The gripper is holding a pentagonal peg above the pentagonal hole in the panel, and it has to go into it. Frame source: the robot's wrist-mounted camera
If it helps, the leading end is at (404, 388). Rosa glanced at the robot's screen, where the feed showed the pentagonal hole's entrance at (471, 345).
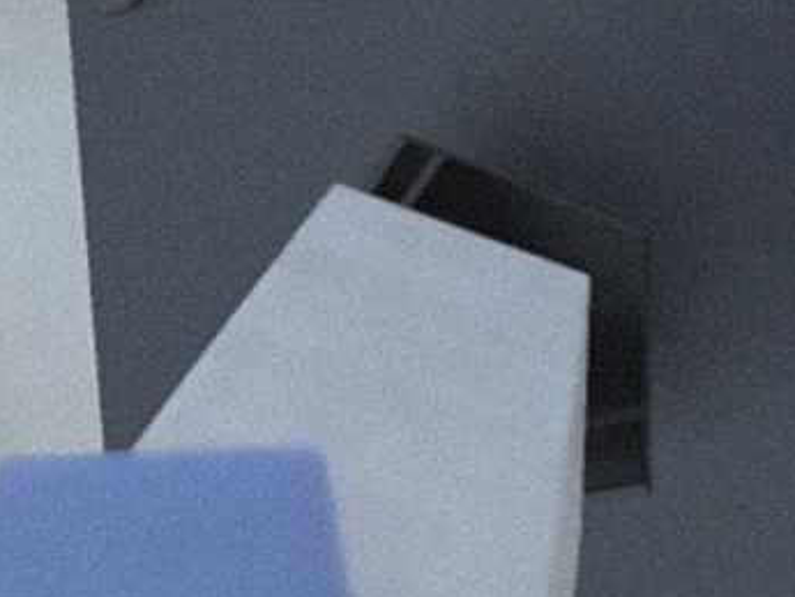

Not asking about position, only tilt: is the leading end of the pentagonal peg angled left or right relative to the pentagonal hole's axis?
left

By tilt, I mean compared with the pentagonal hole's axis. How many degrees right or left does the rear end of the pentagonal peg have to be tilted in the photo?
16° left.

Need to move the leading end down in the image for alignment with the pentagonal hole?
yes

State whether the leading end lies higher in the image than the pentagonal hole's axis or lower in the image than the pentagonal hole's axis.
higher

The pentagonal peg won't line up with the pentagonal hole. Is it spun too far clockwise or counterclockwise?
It's spun 2° too far clockwise.

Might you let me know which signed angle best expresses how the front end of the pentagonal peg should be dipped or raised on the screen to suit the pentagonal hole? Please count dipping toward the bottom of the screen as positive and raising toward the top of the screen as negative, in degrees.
-4°
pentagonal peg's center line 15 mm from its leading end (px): (375, 462)
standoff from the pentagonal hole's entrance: 14.5 mm
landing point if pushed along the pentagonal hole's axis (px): (477, 323)
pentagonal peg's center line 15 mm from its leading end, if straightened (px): (313, 469)
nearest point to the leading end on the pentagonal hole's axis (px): (397, 412)
